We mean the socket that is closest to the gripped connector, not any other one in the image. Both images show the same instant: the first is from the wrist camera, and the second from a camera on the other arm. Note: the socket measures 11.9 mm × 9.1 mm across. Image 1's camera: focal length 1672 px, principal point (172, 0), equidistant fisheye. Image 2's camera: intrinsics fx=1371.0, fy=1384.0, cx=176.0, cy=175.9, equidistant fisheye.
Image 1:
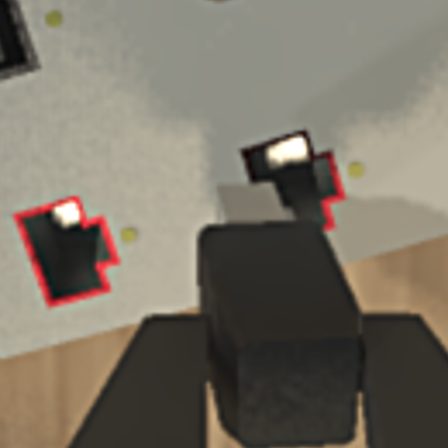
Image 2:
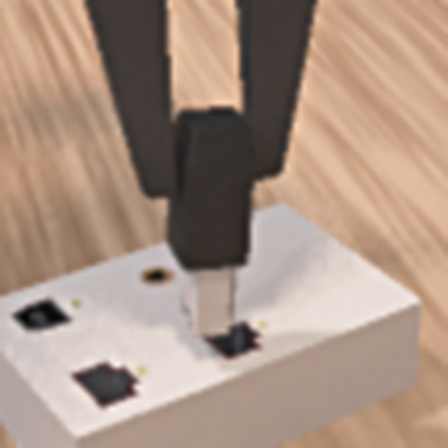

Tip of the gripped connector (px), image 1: (243, 230)
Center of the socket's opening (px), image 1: (288, 189)
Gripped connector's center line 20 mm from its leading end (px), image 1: (266, 297)
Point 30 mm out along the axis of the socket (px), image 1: (306, 296)
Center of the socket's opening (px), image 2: (227, 338)
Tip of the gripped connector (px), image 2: (203, 321)
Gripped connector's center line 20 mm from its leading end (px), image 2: (208, 230)
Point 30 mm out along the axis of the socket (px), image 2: (225, 208)
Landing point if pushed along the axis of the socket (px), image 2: (204, 349)
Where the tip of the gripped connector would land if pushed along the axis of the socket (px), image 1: (241, 207)
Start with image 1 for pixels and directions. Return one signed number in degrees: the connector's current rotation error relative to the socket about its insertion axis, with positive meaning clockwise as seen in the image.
16.6
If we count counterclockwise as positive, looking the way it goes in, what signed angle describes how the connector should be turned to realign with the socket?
16.6°
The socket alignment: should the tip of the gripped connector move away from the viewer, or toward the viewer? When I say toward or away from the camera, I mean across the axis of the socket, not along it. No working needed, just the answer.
Toward
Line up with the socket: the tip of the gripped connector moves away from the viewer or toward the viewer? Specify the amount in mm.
1.6 mm toward
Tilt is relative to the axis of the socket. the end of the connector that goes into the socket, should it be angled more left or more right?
right
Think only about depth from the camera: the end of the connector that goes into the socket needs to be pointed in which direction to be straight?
Toward the camera
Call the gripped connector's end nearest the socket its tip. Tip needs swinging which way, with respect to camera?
Toward the camera.
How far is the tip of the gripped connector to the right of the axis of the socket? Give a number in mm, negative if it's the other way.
-5.9
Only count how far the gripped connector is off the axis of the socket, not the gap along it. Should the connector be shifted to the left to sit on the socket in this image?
No
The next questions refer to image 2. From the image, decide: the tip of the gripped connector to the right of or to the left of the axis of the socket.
Left
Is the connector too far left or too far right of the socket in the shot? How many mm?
Left, 4.8 mm
